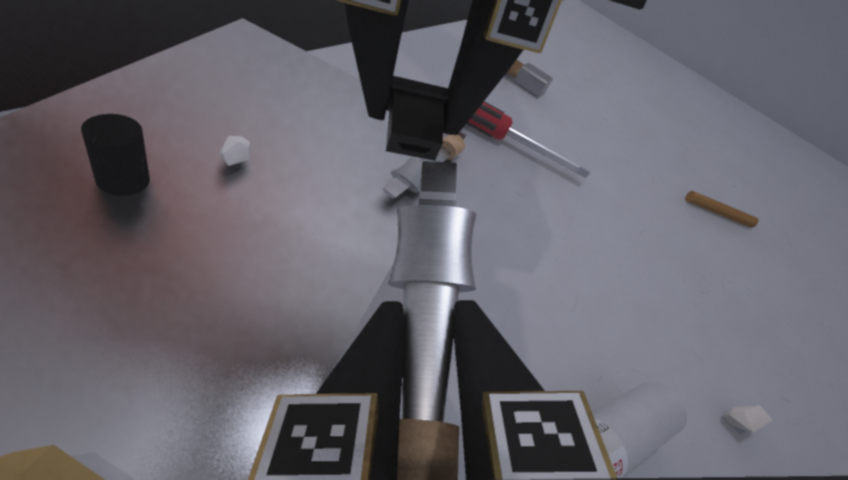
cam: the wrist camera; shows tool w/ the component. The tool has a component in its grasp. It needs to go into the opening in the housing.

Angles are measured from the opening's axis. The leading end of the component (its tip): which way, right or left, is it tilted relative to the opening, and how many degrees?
Right, 2°
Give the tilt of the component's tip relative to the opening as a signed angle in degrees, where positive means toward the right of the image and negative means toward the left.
+2°
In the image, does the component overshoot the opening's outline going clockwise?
No.
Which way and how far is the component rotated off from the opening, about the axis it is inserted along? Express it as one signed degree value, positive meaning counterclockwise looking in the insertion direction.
+16°
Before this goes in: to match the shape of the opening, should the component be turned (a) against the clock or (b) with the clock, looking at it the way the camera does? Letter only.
b
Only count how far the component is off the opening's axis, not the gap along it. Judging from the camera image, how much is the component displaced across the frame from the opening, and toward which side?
8.0 mm toward the right
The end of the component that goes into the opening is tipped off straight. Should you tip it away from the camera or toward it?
toward
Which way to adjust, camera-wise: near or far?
Far.
